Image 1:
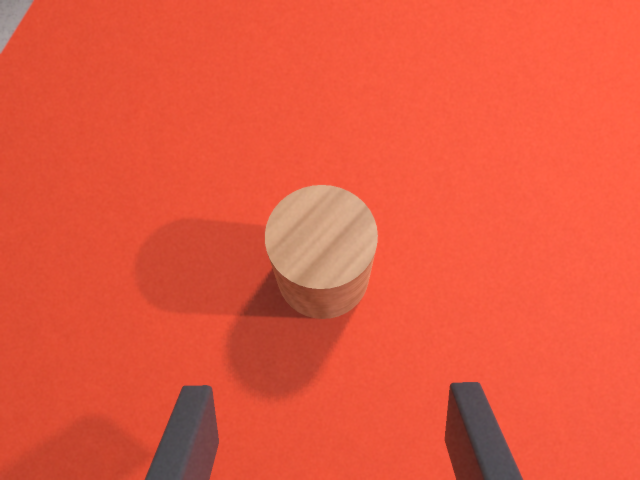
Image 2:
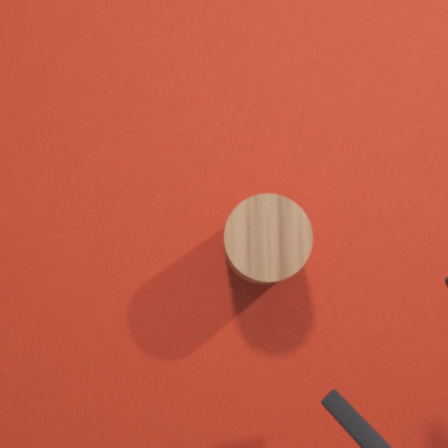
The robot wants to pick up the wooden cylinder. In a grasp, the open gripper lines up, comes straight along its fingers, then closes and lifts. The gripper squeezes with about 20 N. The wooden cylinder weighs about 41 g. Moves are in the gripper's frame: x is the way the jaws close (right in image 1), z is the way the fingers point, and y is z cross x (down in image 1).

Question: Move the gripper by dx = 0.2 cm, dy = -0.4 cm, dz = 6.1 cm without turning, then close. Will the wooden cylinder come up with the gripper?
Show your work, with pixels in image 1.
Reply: Open fingertips: (254, 289) and (415, 287)
Their height above the table: 4.4 cm
Way in: clear.
The fingers overlap it by 0.2 cm from their tips.
They meet a corner or a slope.
That's too steep for friction to hold.
Answer: No.

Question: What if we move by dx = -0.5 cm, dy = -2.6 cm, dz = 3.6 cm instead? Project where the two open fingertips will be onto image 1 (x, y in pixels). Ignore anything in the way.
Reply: (214, 266) and (409, 263)

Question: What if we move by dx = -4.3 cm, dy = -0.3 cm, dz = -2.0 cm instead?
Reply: (4, 466) and (272, 464)
